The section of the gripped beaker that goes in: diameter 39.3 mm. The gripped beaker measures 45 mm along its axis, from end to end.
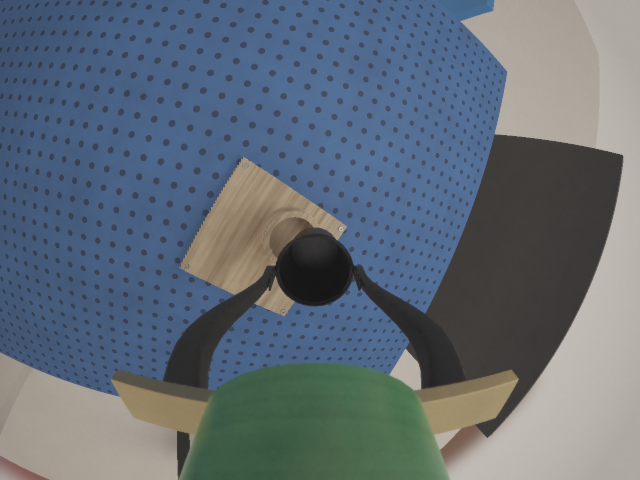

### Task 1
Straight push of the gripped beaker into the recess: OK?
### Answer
No. Tilt the gripped beaker's back end 19 degrees right and 4 degrees down in the image, pivoting on its leading end. Shift the gripped beaker 12.3 mm left and 2.4 mm up in the image. Then slide it straight in.
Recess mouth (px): [293, 240]
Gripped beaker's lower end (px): [314, 250]
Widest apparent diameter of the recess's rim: 48 px
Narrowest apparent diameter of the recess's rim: 44 px
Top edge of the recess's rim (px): [292, 217]
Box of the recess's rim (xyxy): [269, 217, 316, 262]
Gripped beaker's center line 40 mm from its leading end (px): [314, 269]
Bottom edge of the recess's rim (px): [294, 262]
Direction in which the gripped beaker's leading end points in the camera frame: [0.00, -0.29, 0.96]
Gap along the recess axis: 21.8 mm
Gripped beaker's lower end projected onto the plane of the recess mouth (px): [306, 241]
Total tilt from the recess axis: 19 degrees
